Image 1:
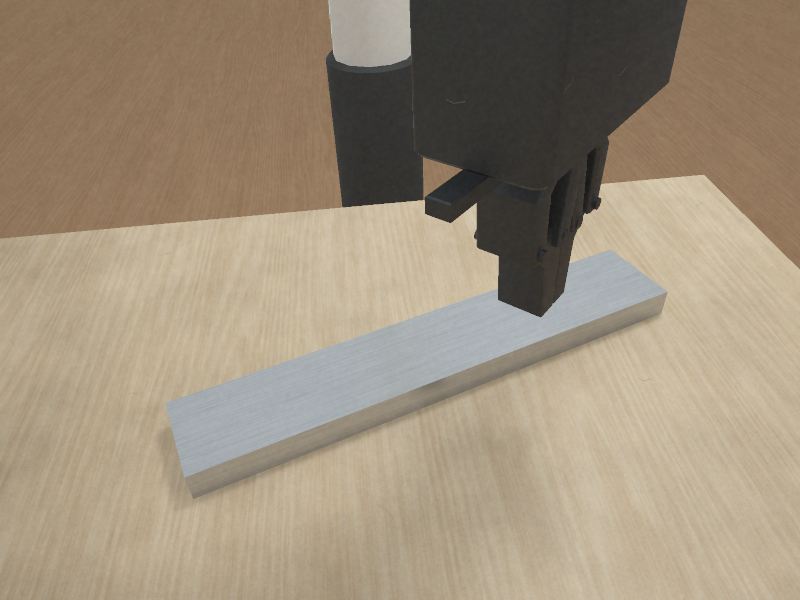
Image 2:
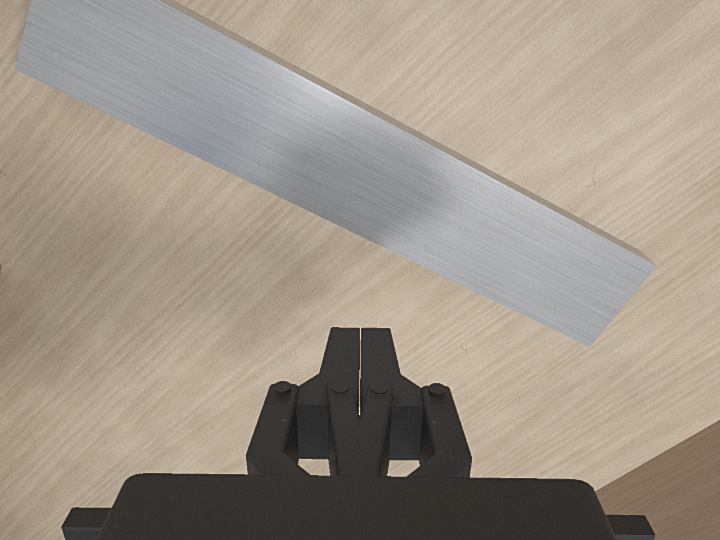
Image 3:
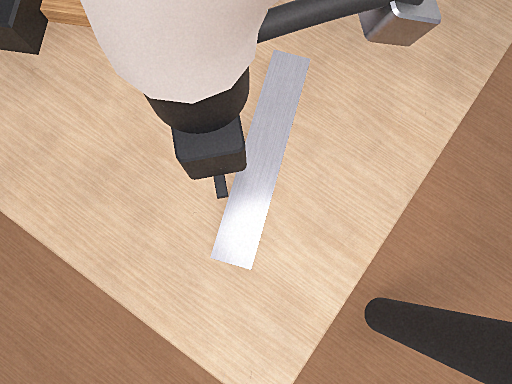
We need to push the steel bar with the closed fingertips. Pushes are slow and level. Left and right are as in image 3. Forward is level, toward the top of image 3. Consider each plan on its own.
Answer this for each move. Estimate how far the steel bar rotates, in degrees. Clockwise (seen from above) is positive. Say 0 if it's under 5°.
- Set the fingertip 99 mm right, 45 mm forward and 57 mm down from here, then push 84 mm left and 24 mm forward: -32
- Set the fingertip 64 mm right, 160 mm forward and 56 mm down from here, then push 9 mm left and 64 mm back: 0
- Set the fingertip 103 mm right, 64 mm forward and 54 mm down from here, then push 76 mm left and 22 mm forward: -27
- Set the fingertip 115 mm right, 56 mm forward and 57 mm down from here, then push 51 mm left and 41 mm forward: -14
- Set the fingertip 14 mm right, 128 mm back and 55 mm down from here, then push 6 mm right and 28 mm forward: 0
